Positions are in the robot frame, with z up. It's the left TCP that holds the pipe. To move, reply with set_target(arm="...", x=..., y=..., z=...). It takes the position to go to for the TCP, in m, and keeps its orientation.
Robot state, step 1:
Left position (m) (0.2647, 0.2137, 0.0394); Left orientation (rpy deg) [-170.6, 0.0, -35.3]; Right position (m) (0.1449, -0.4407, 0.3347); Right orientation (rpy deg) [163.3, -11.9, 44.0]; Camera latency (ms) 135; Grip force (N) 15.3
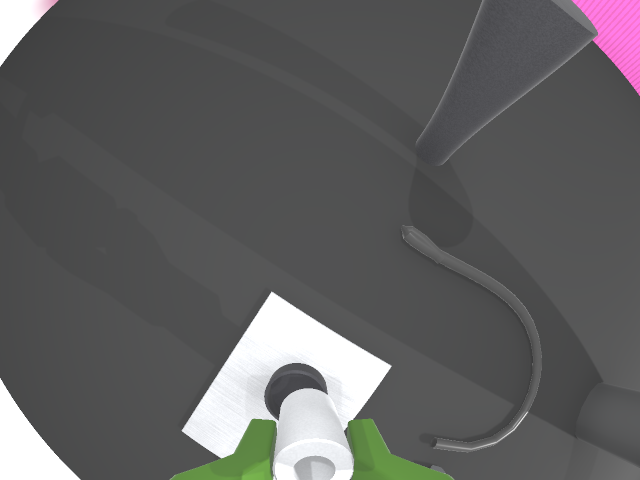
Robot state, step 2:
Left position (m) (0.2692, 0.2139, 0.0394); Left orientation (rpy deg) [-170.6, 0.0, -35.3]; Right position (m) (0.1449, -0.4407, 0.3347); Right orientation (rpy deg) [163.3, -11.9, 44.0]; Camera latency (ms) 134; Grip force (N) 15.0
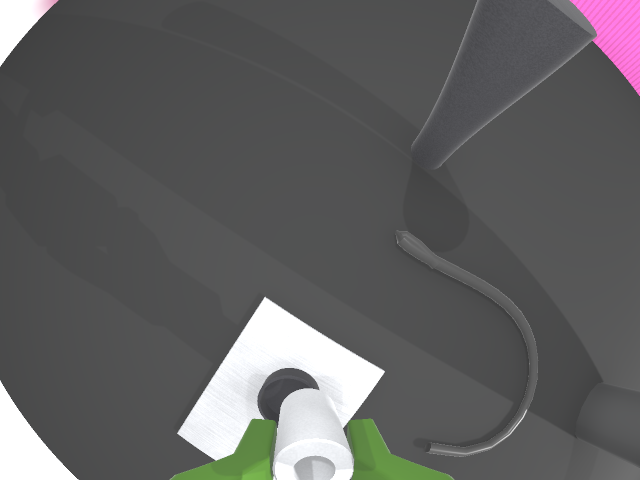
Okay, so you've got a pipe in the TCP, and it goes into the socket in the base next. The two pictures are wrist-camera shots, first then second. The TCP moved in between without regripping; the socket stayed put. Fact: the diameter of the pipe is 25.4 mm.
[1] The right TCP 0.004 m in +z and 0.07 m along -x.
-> set_target(arm="right", x=0.0749, y=-0.4407, z=0.3387)
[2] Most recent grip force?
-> 15.0 N
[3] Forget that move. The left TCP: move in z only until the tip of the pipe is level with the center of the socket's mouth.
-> set_target(arm="left", x=0.2692, y=0.2139, z=0.0331)
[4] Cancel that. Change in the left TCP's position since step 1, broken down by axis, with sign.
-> (0.0045, 0.0002, 0.0000)
